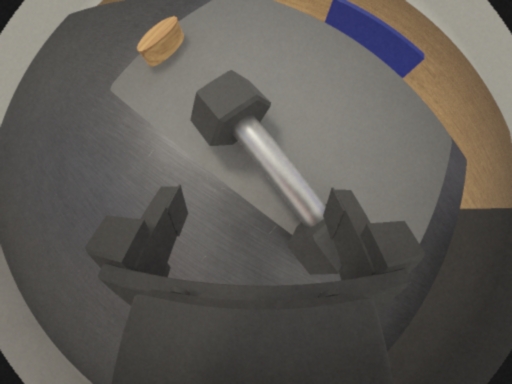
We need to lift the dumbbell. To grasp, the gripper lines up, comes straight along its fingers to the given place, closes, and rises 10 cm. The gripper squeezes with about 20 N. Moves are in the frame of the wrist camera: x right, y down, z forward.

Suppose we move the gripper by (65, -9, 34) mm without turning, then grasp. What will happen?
The fingers miss it, and close on air.
